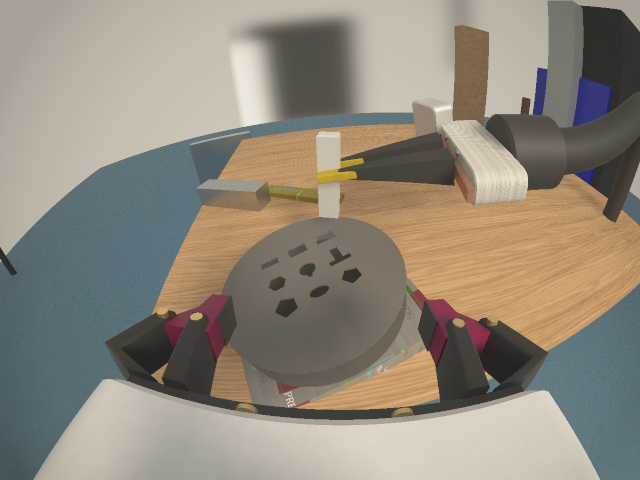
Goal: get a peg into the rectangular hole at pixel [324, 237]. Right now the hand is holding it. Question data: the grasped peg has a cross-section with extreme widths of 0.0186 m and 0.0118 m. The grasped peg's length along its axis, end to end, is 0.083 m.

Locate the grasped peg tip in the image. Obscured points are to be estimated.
[329, 215]
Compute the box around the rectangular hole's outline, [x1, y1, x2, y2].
[313, 230, 335, 244]
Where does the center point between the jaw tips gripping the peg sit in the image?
[320, 172]
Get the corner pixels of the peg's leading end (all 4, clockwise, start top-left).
[322, 211], [338, 212], [337, 218], [320, 217]
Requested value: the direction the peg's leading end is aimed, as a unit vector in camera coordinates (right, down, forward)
[0.03, 0.75, 0.66]
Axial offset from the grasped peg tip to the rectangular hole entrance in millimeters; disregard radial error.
15.4 mm
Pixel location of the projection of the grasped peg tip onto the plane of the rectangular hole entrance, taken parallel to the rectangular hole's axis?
[332, 227]
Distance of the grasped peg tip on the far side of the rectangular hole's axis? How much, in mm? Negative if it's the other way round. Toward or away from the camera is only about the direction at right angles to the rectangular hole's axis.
11.5
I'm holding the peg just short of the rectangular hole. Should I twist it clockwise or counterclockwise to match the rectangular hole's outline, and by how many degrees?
Counterclockwise, 31.6 degrees.
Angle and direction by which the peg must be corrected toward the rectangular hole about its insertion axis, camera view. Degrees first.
31.6° counterclockwise
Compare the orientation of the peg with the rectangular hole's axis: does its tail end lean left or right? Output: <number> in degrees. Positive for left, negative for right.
-12.9
